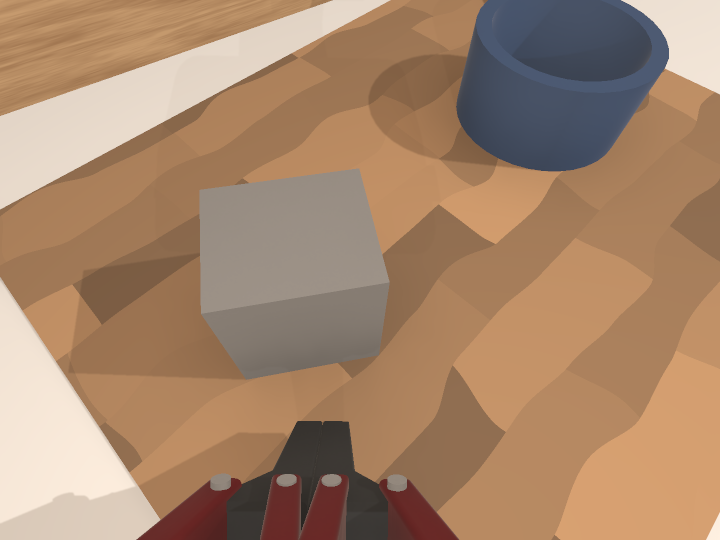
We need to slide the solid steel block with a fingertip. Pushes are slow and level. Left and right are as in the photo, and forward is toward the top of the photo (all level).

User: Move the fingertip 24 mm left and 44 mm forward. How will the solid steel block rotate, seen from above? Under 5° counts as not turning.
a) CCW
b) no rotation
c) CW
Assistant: c

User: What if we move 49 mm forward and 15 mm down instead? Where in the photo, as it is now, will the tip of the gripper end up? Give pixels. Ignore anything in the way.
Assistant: (329, 329)

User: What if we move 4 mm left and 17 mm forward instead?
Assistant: (314, 396)
